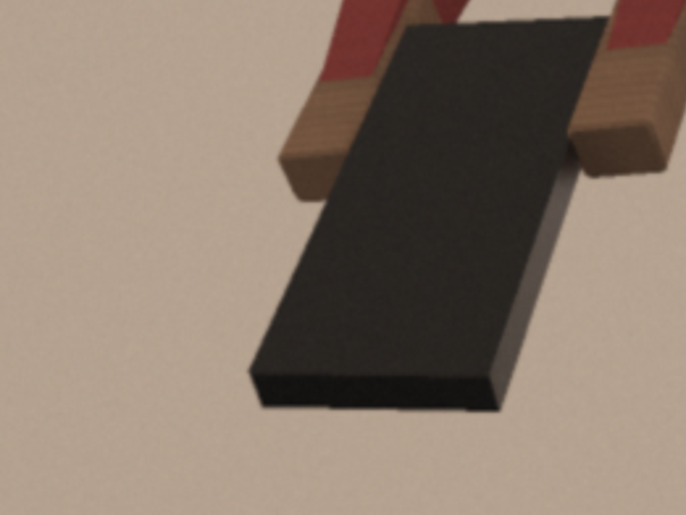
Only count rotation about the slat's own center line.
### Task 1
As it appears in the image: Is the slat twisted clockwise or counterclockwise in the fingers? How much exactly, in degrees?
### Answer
6.1° clockwise
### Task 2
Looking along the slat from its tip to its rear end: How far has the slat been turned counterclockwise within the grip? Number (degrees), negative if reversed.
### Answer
-6.1
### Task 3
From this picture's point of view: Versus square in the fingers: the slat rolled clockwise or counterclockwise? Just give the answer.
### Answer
clockwise
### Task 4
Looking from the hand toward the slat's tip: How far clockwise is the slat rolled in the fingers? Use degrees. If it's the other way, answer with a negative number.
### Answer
-6.1
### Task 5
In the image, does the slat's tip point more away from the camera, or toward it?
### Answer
toward
